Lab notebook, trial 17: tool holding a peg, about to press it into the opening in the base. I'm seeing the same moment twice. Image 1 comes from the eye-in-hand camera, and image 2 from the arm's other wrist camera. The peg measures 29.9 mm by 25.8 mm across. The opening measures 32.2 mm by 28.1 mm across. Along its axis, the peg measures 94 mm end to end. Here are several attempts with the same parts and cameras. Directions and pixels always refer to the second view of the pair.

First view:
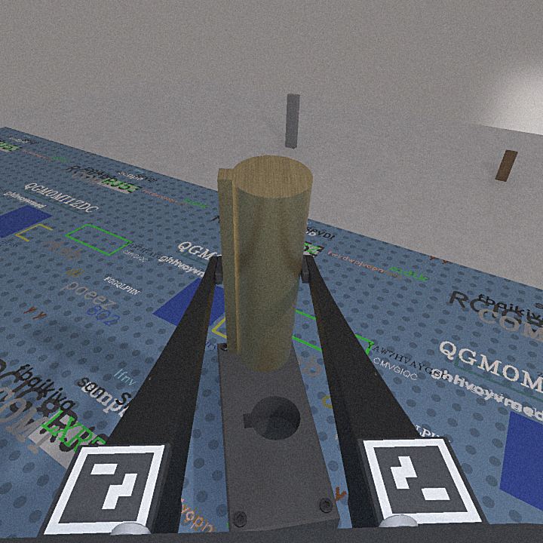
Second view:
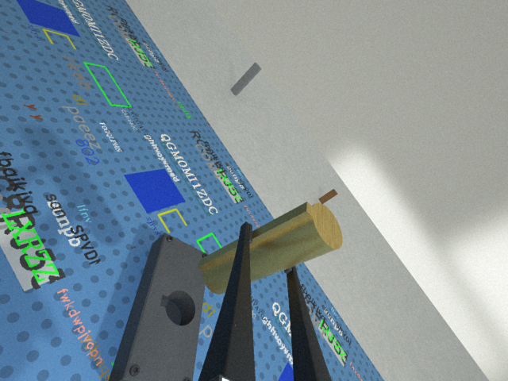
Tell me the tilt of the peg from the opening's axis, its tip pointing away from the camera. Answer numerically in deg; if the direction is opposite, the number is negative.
5

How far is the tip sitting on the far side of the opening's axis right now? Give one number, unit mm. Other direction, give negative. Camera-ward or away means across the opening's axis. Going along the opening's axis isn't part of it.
-4.9

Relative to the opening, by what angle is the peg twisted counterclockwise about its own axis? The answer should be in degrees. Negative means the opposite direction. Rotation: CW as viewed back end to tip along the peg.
-7

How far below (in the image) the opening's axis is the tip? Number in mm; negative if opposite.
-5.5

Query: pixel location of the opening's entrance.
[180, 307]

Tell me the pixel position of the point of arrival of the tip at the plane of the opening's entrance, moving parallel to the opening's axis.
[173, 303]

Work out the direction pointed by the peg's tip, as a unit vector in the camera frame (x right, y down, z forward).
[-0.68, 0.45, 0.58]

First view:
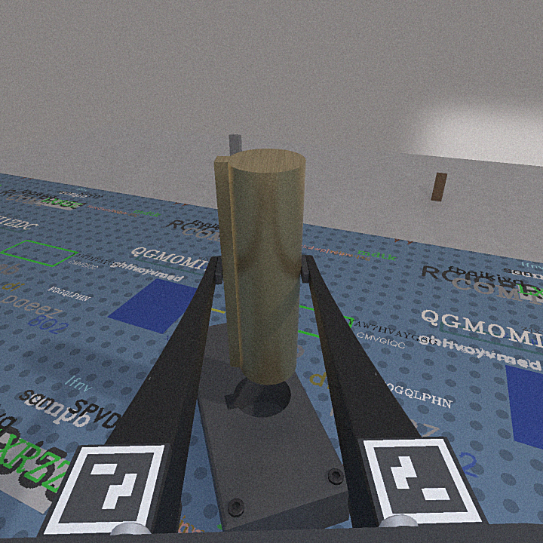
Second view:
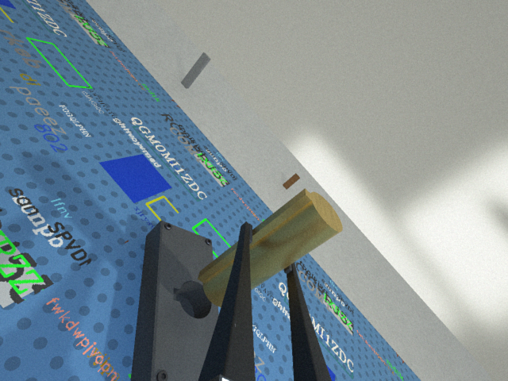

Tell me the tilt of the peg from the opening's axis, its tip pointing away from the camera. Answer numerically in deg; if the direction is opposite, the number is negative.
2

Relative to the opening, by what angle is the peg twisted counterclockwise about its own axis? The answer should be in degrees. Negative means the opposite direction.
-20

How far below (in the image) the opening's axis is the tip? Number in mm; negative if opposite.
3.6

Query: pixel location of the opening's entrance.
[195, 298]

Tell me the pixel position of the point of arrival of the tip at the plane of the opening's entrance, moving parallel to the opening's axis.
[198, 303]

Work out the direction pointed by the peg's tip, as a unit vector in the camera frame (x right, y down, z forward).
[-0.68, 0.59, 0.44]

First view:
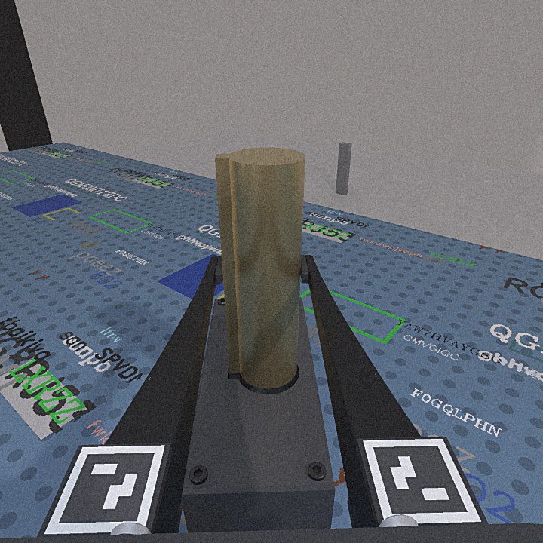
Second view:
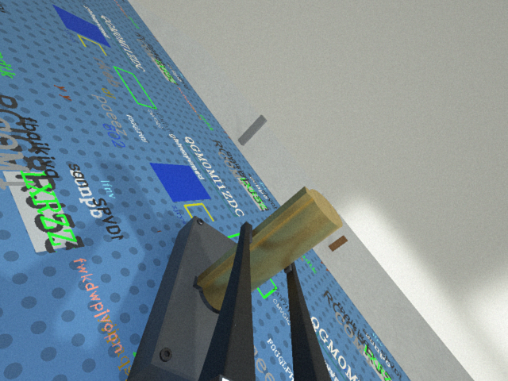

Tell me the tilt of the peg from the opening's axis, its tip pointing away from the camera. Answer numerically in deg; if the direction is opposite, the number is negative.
0

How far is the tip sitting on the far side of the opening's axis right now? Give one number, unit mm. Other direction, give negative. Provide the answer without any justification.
0.0

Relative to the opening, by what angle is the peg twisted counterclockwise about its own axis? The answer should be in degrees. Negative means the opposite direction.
0

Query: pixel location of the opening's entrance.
[215, 293]

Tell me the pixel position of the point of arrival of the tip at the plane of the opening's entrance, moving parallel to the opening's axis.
[215, 293]

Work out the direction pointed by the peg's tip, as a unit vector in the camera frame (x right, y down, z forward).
[-0.68, 0.63, 0.38]

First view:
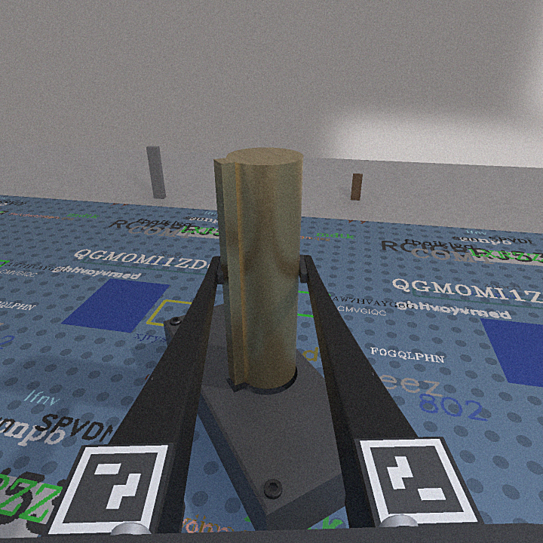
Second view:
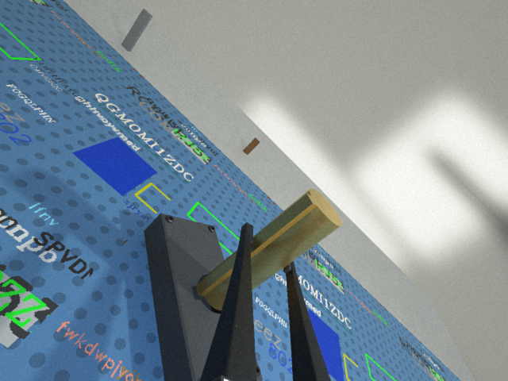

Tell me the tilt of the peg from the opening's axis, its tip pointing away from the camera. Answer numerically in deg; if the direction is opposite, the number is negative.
0

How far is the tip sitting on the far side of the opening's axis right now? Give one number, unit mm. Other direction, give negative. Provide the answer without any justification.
-0.2

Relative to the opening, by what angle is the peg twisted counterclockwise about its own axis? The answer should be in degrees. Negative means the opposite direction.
-1

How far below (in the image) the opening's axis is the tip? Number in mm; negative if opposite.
0.3

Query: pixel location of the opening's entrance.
[214, 293]

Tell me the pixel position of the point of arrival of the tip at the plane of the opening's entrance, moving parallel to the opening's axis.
[214, 293]

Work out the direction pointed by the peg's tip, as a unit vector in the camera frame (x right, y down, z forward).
[-0.68, 0.63, 0.38]

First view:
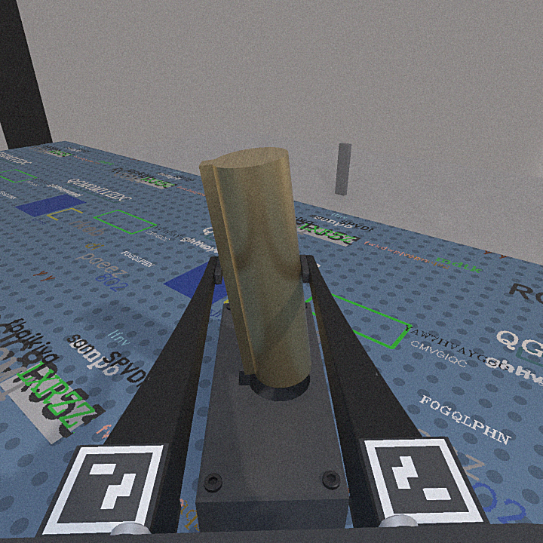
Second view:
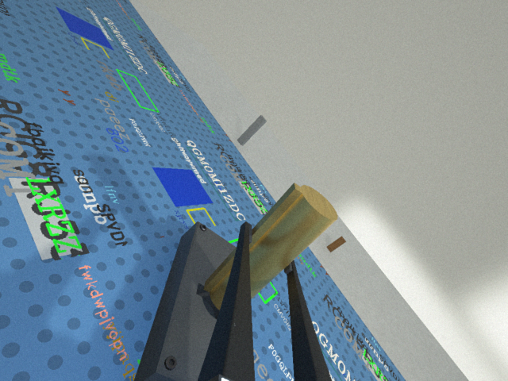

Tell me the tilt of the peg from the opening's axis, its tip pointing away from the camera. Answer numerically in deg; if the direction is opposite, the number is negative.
5

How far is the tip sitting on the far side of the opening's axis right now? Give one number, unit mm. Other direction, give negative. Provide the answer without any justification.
2.0

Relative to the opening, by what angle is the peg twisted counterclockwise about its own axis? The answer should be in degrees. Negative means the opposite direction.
-3

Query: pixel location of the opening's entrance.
[218, 300]

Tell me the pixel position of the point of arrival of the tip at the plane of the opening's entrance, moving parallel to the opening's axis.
[220, 299]

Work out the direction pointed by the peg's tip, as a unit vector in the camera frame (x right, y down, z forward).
[-0.58, 0.70, 0.43]

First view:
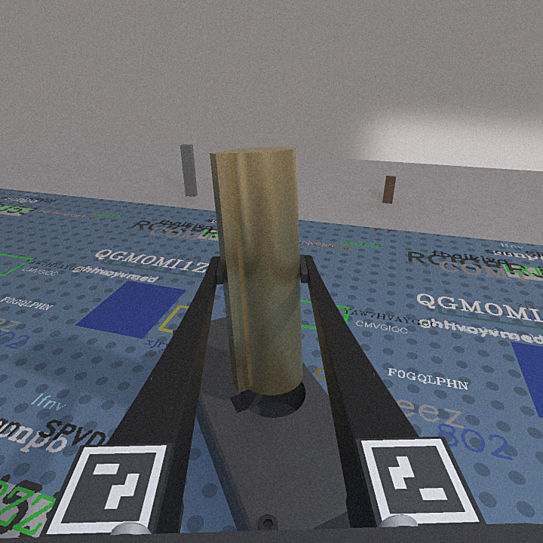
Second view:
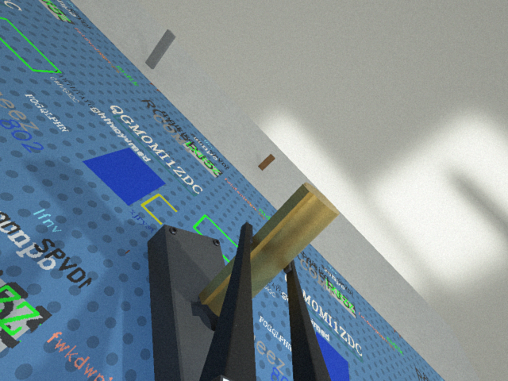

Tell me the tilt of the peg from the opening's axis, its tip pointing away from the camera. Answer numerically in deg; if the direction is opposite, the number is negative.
-5

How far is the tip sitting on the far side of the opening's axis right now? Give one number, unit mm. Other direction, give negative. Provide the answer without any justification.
2.8

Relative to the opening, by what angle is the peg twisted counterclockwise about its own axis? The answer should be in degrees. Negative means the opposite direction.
1

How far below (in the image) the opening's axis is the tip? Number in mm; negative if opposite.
-2.2

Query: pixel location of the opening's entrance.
[214, 310]

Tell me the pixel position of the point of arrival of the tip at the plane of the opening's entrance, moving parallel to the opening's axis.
[215, 305]

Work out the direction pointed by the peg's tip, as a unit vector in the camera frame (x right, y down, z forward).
[-0.64, 0.72, 0.27]
